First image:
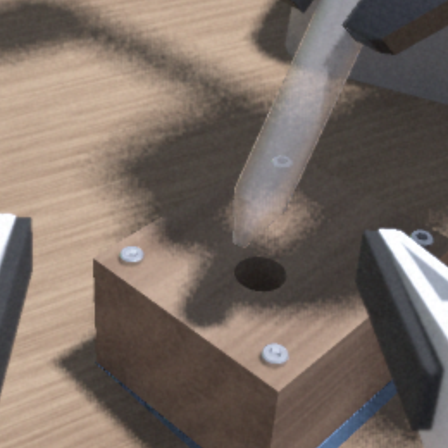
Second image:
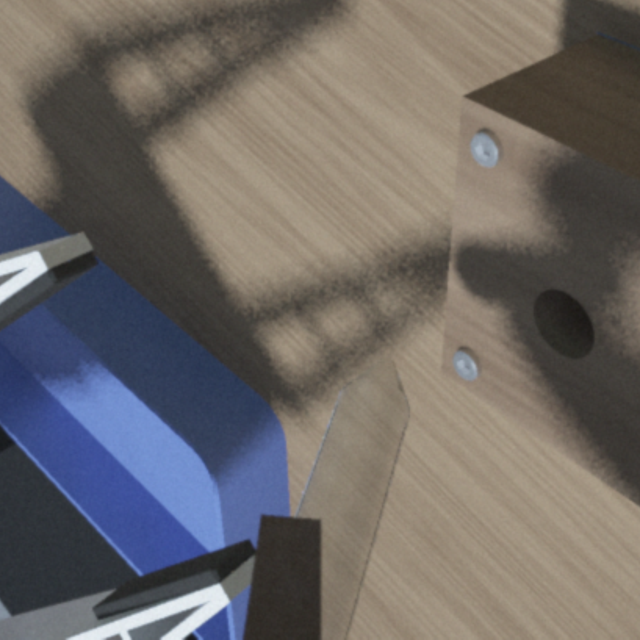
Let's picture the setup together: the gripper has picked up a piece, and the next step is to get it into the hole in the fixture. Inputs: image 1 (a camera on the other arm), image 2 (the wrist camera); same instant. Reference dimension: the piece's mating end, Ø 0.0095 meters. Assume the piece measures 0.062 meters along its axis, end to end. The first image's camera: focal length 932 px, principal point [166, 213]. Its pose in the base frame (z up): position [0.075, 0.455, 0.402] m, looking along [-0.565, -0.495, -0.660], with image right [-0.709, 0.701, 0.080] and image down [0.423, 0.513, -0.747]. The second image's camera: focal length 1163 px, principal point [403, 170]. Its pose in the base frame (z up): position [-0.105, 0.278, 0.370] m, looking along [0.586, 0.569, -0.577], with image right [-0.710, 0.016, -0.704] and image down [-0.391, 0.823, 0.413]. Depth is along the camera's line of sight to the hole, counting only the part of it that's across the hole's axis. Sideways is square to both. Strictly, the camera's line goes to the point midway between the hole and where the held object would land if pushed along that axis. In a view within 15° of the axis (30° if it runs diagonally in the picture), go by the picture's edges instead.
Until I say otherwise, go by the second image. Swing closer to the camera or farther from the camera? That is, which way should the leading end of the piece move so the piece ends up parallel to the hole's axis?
closer
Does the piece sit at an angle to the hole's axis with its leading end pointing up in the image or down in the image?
up
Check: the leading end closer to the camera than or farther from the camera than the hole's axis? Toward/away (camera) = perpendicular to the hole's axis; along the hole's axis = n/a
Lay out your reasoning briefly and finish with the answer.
The second image: leading end at [387, 365], hole at [563, 324]
The first image: leading end at [238, 244], hole at [260, 273]
Let g be the gap along the axis, d the offset away from the second image's camera, and s the offset downward in the second image
s ≈ -8.3 mm
In the second image it looks 22.4 mm out along the axis: 0.75 g + 0.66 d + 0.02 s = 22.4
In the first image it looks 4.6 mm out along the axis: 0.75 g - 0.63 d + 0.19 s = 4.6
Solving: g = 18.9 mm, d = 12.7 mm
Final answer: farther
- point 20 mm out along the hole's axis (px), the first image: [269, 192]
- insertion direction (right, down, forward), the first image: [-0.02, 0.79, 0.62]
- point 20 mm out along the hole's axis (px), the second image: [463, 393]
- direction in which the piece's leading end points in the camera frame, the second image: [0.19, -0.48, 0.85]
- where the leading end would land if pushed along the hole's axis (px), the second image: [481, 306]
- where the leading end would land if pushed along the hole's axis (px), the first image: [231, 322]
